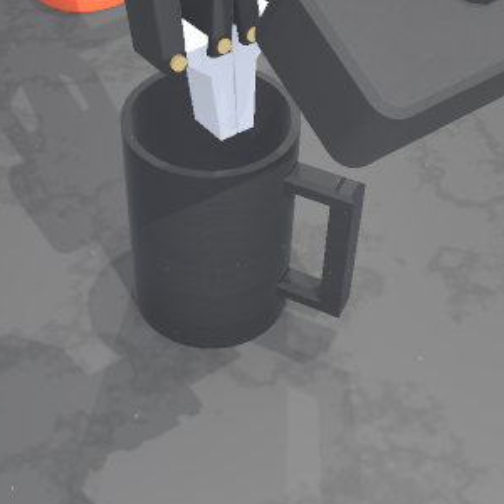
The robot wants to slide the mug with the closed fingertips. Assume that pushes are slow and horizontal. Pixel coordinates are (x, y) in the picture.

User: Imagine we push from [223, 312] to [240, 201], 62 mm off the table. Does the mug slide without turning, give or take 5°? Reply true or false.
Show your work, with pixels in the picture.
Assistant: In the picture, it goes mostly up.
The center of mass is at [224, 223]. Projected to the push's height, it's at [225, 192].
The push's line passes right of the center of mass.
Pushing up, right of the center of mass, turns it counterclockwise.
Answer: false
